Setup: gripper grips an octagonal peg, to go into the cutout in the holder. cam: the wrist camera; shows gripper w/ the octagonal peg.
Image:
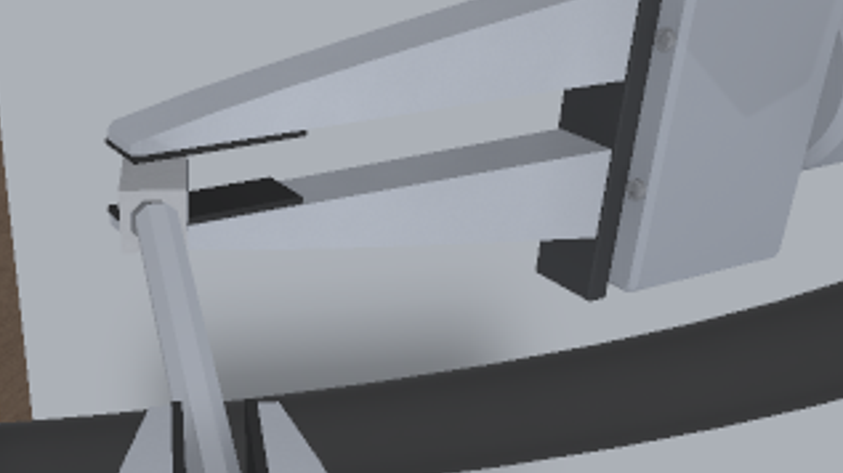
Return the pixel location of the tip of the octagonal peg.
(156,219)
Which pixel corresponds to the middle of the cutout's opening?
(153,221)
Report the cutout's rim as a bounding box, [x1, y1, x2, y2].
[130, 200, 176, 243]
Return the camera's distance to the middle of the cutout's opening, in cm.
23.0 cm
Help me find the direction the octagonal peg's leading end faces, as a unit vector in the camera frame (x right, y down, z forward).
[-0.14, -0.73, 0.67]
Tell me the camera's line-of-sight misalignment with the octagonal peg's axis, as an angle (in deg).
39
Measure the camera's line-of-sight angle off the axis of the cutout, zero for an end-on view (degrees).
23
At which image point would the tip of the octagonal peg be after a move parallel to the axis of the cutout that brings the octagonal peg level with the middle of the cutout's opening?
(158,191)
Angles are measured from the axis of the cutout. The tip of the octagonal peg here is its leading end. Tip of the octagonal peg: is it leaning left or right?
Left.
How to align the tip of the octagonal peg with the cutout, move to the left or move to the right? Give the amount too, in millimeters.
0.5 mm left
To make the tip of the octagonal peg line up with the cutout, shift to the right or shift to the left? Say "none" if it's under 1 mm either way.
none
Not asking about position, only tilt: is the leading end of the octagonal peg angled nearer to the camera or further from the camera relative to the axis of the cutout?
nearer
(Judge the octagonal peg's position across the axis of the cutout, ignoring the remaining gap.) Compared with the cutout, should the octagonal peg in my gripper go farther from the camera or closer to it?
It should go farther from the camera.
